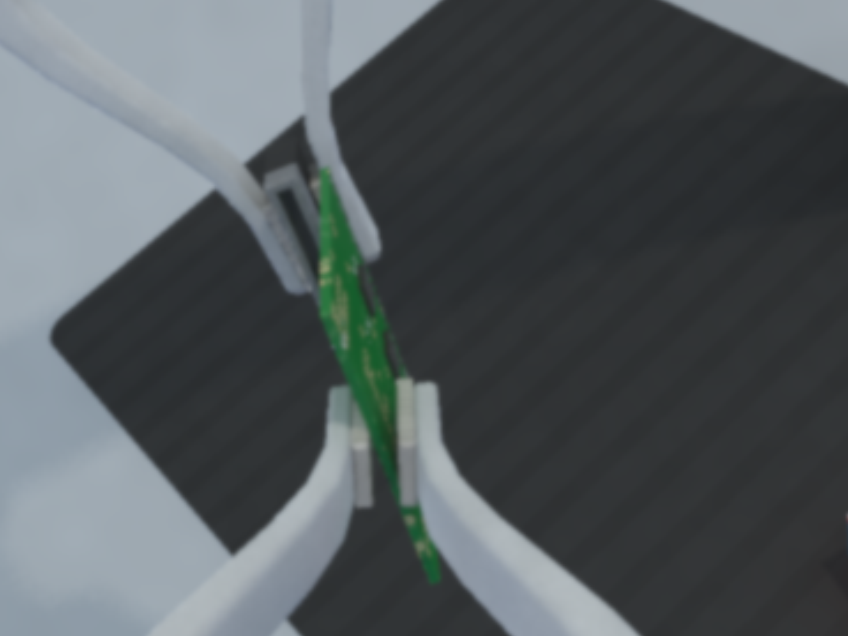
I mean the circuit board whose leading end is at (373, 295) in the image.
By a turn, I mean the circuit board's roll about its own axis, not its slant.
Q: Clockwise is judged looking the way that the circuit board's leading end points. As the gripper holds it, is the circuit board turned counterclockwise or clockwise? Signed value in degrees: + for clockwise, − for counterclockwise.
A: -15.1
